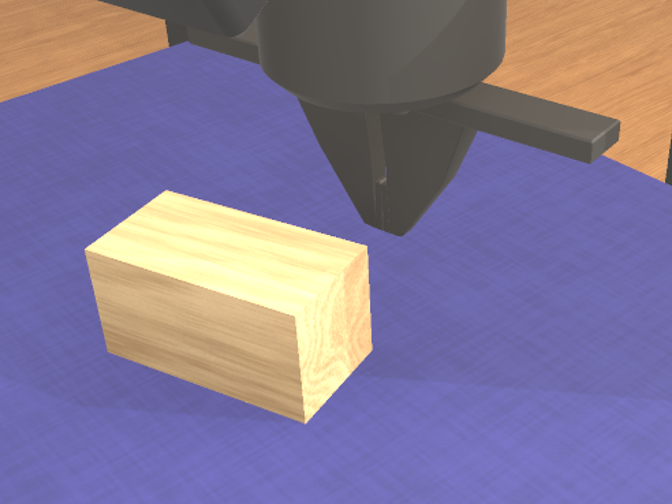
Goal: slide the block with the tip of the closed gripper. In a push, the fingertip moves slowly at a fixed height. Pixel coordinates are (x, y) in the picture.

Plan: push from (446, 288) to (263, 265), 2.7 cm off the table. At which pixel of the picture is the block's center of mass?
(232, 301)

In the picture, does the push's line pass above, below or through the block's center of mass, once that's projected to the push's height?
Above it

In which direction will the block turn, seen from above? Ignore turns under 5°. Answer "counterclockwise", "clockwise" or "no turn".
counterclockwise
